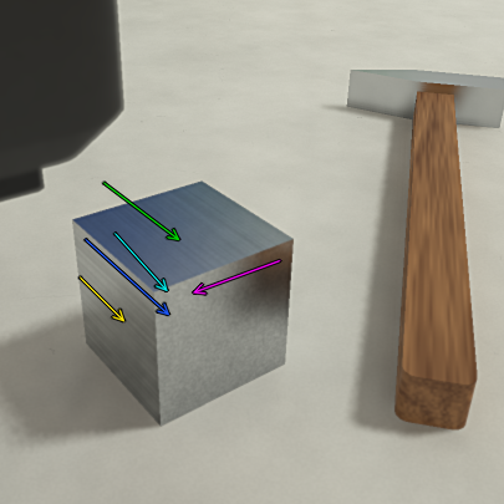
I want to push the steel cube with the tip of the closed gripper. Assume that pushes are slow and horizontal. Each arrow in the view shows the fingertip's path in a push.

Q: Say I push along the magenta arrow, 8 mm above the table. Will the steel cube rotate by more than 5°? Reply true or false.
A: true
